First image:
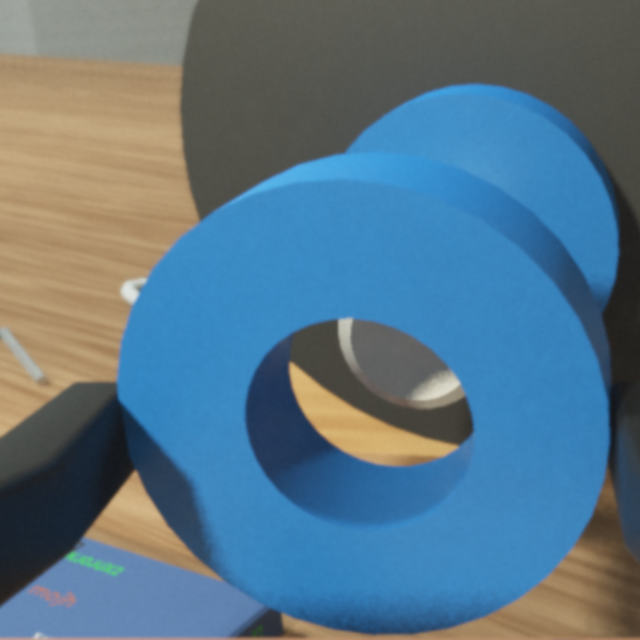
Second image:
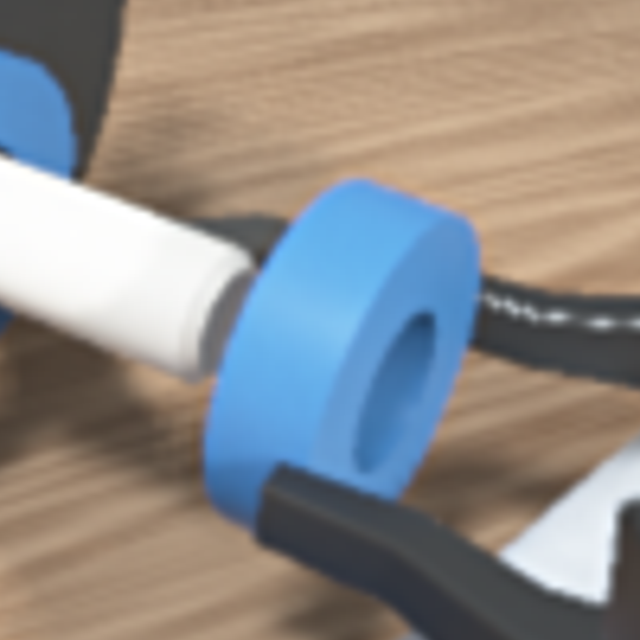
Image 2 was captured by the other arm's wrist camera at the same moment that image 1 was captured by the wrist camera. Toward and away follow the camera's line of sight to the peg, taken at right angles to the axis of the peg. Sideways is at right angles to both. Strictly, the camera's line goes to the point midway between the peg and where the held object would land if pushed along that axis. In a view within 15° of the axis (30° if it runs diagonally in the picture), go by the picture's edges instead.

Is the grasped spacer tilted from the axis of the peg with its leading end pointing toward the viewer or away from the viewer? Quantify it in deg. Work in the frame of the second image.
0°
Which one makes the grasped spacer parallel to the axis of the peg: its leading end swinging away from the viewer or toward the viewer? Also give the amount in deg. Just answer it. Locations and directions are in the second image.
0°
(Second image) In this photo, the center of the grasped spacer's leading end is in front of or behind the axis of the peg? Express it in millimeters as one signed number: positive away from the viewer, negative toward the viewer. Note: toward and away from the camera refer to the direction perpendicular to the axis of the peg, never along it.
-0.4
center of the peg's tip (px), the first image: (412, 341)
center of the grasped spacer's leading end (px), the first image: (390, 374)
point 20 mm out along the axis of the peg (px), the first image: (375, 406)
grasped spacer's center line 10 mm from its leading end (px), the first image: (369, 410)
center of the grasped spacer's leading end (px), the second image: (301, 352)
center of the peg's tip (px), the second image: (229, 322)
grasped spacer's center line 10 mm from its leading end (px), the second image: (366, 379)
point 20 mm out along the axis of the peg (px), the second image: (356, 375)
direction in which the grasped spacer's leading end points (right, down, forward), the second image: [-0.82, -0.39, 0.41]
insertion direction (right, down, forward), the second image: [-0.82, -0.39, 0.42]
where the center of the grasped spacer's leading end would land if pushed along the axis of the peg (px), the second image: (228, 322)
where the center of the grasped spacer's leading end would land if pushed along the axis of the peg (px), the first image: (410, 339)
